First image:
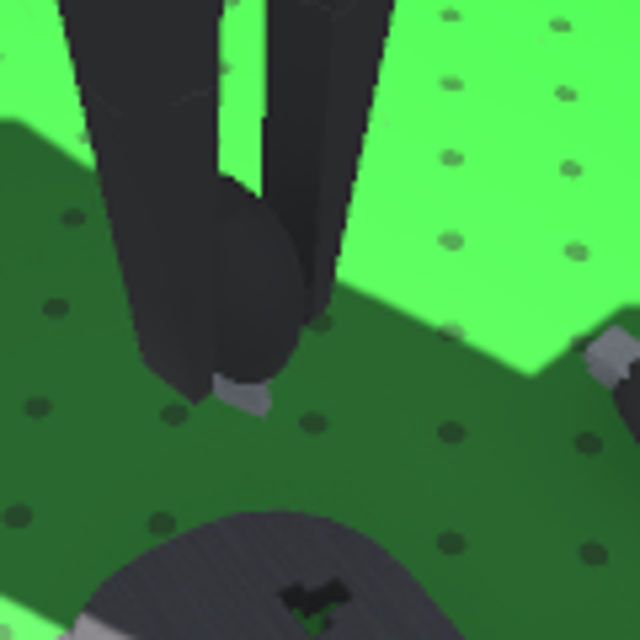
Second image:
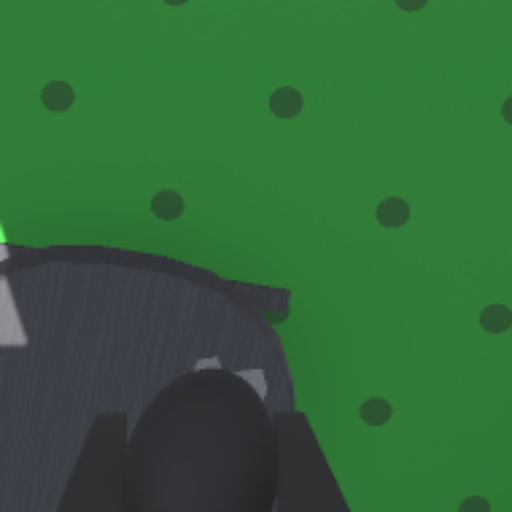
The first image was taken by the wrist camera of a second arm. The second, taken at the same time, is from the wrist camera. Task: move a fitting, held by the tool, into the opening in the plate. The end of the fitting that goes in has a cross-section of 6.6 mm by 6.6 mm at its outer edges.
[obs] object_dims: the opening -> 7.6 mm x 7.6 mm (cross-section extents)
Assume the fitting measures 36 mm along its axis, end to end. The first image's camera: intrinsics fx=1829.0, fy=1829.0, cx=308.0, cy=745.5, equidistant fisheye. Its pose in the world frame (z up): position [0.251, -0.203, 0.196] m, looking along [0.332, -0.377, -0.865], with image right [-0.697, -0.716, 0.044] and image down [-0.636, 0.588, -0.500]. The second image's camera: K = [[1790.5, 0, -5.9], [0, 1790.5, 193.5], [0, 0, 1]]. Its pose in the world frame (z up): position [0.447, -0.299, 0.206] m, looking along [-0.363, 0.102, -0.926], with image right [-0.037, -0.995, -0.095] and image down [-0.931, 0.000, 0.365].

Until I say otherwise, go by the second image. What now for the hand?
Tilt the fitting's tail end 11° to the right, pivoting on its tip. Twist it 24° clockwise, as seen from its tail end. Shift the fitting 4.6 mm to the left and 16.8 mm away from the viewer. Then push it straight in.
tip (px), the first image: (254, 388)
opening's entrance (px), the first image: (320, 600)
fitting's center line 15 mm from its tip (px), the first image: (236, 314)
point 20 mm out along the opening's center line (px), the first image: (328, 503)
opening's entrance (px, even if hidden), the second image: (197, 417)
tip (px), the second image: (235, 381)
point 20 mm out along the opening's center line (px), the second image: (198, 501)
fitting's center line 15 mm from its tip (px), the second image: (211, 445)
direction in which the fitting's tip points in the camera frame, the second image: [0.28, -0.34, 0.90]
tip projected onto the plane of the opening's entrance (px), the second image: (229, 294)
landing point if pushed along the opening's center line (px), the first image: (250, 505)
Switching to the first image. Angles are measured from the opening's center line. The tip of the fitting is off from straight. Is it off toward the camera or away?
away
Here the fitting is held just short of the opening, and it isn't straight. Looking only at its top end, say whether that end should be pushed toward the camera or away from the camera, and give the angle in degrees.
Away from the camera, 7°
